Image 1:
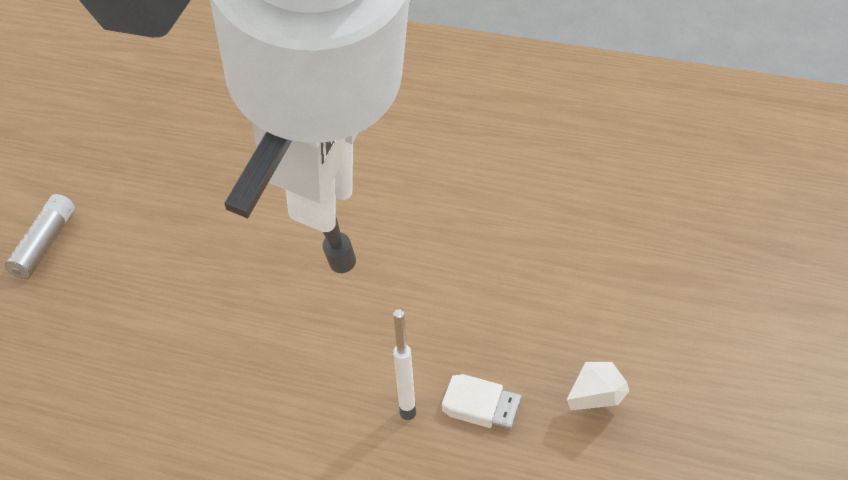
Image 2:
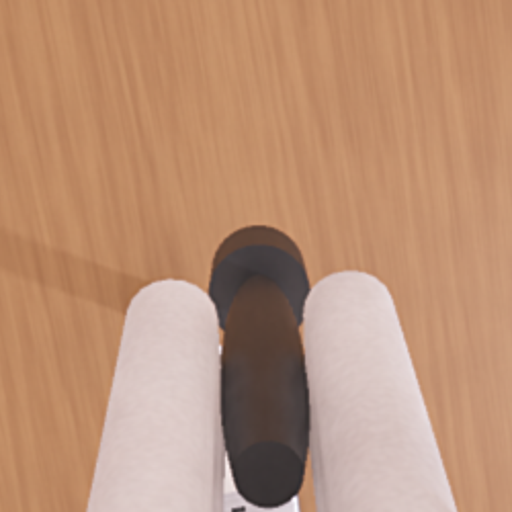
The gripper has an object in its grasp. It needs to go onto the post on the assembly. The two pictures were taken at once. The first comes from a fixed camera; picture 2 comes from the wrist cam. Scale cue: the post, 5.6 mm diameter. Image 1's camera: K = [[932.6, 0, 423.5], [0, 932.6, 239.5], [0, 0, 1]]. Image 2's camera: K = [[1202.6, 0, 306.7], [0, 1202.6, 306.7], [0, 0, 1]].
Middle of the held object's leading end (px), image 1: (342, 261)
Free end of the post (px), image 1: (398, 312)
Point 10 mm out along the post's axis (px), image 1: (397, 300)
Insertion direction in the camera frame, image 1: [0.04, 0.66, 0.75]
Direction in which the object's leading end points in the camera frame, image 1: [0.10, 0.49, 0.87]
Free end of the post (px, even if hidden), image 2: (236, 401)
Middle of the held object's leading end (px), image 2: (258, 271)
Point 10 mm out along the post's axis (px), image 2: (248, 415)
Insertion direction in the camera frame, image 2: [-0.26, -0.17, 0.95]
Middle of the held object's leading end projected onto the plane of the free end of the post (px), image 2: (218, 245)
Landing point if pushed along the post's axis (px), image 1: (348, 299)
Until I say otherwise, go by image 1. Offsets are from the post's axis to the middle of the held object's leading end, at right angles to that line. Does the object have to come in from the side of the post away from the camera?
Yes
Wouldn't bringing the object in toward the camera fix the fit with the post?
Yes
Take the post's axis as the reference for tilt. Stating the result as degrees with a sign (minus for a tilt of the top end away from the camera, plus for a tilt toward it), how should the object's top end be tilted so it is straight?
-12°
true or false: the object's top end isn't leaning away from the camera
true
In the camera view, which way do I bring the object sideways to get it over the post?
To the right
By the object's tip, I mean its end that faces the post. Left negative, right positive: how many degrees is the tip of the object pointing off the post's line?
5°
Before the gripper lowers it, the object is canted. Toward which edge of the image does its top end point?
Left
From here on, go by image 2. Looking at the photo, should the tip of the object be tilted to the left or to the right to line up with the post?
To the left.
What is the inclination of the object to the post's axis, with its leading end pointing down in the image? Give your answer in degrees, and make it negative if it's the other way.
-2
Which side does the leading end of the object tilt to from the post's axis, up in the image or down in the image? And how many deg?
Up, 2°
